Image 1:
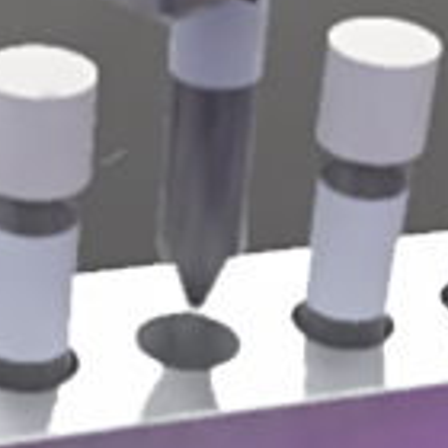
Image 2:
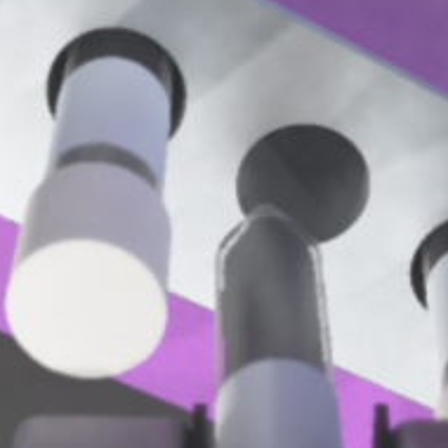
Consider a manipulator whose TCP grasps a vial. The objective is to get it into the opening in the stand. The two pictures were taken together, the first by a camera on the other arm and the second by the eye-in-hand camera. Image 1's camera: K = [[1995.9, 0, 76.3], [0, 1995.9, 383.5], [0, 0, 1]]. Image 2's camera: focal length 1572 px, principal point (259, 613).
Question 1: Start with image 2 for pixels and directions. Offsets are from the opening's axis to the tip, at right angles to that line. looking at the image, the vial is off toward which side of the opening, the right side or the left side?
the left side
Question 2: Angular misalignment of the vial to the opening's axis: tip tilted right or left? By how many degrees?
left, 1 deg
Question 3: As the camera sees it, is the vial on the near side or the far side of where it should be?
the far side
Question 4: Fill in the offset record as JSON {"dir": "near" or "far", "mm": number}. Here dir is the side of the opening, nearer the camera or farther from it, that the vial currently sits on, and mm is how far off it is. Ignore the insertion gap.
{"dir": "far", "mm": 1.9}
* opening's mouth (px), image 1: (187, 340)
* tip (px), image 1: (194, 311)
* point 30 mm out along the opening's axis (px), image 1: (214, 69)
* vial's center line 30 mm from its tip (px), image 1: (217, 43)
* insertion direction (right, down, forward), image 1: [-0.05, 0.82, 0.56]
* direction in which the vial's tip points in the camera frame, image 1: [-0.04, 0.81, 0.58]
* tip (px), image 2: (265, 216)
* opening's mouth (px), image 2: (303, 186)
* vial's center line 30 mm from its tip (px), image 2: (278, 431)
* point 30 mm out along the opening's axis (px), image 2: (312, 398)
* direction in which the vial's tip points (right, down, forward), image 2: [-0.03, -0.69, 0.73]
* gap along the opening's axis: 0.0012 m
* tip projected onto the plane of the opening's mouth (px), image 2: (265, 208)
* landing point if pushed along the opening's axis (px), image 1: (193, 321)
